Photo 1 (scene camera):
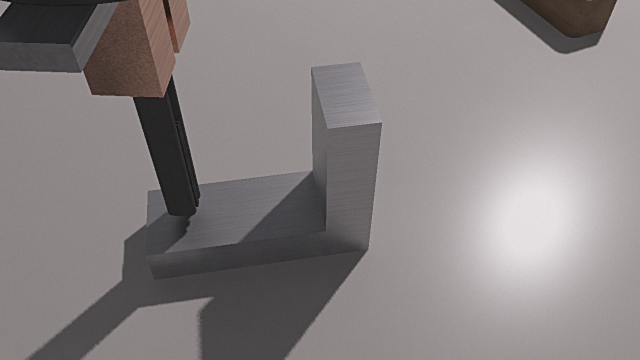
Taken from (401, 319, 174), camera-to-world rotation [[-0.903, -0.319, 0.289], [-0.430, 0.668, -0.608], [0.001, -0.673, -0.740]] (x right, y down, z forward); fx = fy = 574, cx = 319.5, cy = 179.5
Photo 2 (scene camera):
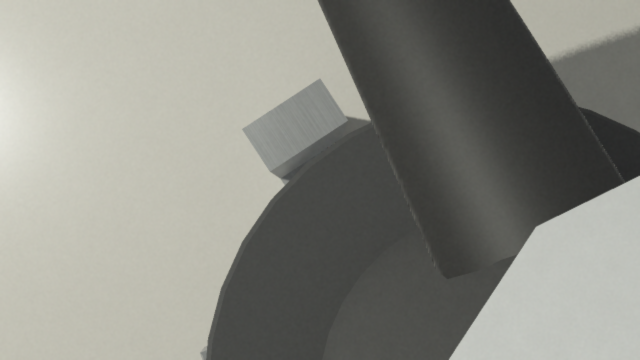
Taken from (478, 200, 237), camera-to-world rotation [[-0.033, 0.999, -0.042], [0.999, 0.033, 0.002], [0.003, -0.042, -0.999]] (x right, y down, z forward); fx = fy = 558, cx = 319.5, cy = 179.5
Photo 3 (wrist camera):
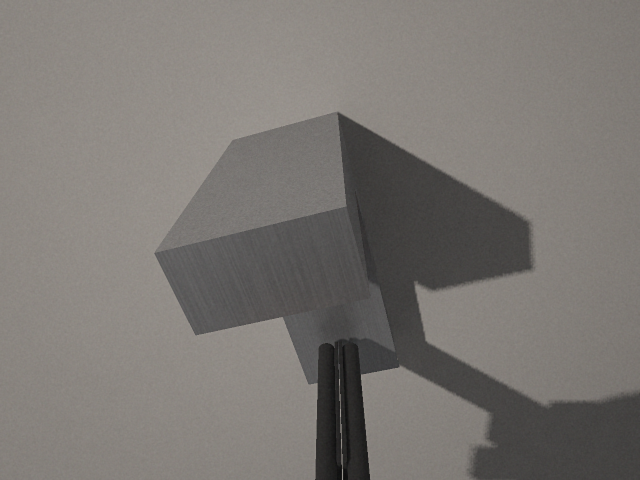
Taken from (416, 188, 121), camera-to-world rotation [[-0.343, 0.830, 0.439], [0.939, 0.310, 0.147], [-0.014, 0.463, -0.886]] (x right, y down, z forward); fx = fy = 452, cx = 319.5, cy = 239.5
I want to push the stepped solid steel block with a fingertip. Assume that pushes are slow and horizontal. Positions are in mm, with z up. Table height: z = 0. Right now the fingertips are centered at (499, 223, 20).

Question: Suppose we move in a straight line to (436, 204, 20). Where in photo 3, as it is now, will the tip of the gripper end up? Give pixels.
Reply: (361, 129)

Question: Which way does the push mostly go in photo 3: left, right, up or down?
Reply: up

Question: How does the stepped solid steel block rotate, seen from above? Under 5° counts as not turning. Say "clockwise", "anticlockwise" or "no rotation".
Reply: anticlockwise

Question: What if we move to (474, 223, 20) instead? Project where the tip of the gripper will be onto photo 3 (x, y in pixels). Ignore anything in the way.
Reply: (372, 287)

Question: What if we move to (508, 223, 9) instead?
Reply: (328, 350)

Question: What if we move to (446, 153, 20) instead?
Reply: (126, 90)
